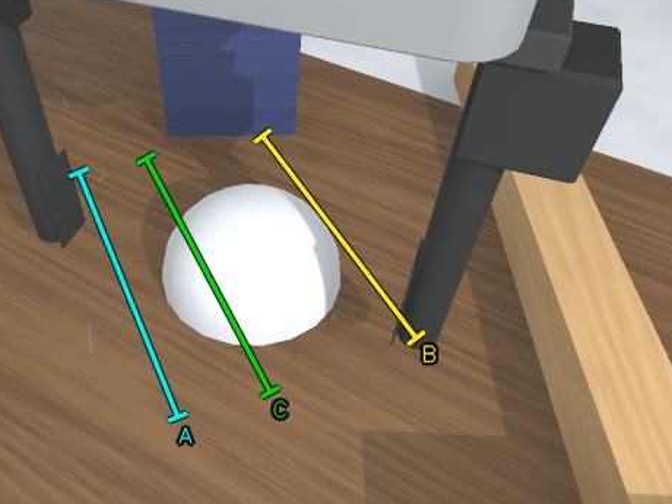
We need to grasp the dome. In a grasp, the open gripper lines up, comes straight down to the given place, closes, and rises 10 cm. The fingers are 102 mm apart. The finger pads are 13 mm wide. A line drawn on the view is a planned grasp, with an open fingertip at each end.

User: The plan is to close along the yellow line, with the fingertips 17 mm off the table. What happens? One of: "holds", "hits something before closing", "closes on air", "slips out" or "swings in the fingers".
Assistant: slips out
